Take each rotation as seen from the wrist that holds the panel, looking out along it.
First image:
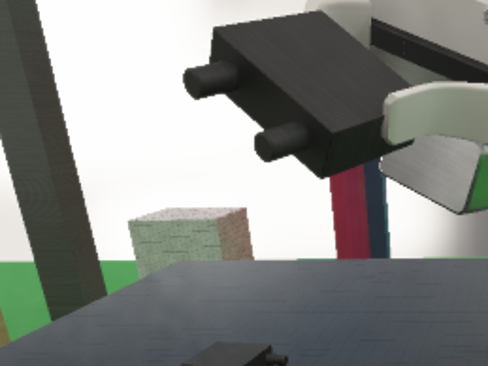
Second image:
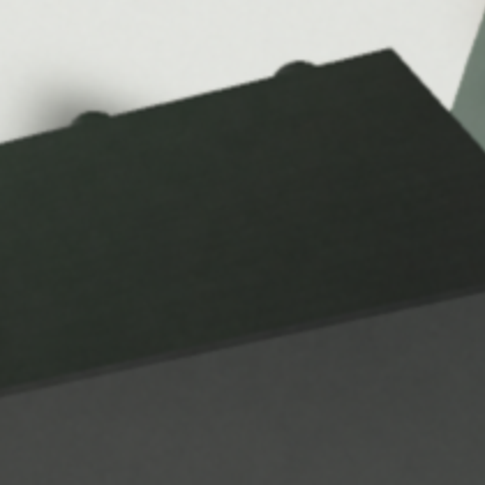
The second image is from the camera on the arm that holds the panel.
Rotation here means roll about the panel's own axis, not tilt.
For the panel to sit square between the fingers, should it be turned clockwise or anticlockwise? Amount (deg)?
Clockwise, 17°
